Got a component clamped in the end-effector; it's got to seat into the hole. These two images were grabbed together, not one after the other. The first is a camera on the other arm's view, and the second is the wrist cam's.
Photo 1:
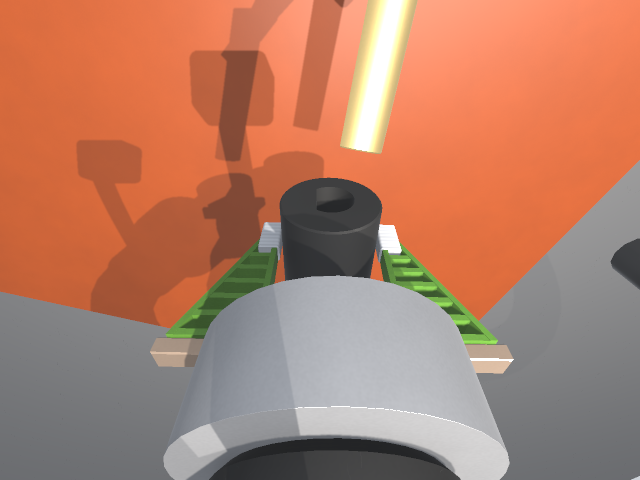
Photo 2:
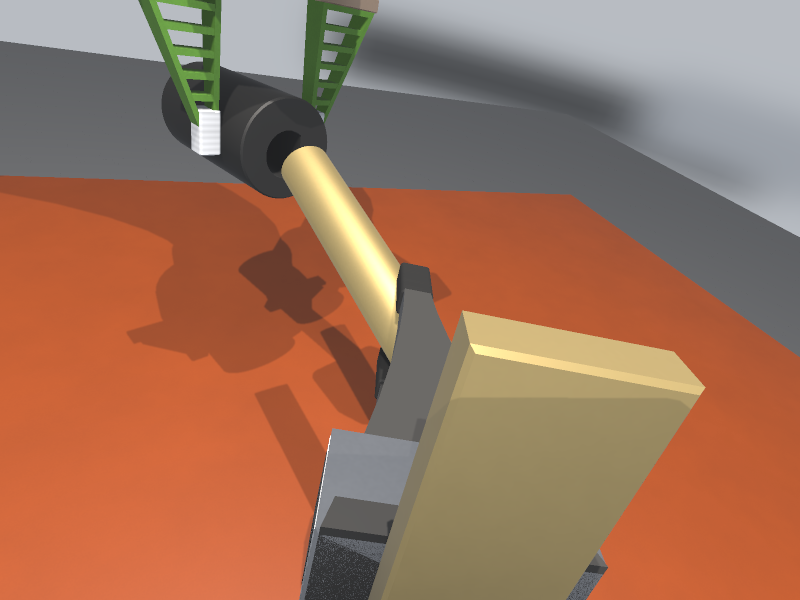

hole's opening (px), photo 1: [330, 199]
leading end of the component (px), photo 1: [355, 149]
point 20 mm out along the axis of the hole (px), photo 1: [332, 157]
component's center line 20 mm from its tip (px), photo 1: [367, 94]
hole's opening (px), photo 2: [287, 154]
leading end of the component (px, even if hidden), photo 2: [304, 166]
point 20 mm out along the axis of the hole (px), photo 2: [313, 168]
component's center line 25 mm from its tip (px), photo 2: [329, 206]
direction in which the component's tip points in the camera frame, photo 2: [-0.48, -0.75, 0.45]
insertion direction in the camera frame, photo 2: [-0.70, -0.46, 0.55]
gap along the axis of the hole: 25.2 mm
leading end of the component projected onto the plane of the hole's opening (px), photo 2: [270, 148]
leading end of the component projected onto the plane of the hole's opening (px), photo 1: [350, 203]
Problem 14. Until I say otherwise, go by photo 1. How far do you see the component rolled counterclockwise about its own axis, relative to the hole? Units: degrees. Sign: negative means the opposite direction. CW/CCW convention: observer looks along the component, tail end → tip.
-10
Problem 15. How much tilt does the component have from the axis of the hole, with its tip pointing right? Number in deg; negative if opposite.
-7
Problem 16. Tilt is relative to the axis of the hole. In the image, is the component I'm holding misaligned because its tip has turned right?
No
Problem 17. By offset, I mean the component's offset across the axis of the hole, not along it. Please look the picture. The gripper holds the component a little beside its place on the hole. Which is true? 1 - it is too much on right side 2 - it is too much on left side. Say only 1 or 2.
1
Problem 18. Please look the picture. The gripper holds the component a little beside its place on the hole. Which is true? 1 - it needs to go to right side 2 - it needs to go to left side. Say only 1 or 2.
2
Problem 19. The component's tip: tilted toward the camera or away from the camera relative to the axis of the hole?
toward
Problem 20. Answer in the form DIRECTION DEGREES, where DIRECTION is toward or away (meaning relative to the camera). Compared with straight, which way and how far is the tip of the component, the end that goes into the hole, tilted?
toward 20
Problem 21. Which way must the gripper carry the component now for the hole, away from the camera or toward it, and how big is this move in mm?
Away from the camera, 2.6 mm.
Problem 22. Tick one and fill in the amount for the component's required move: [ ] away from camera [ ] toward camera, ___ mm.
Away from camera, 2.6 mm
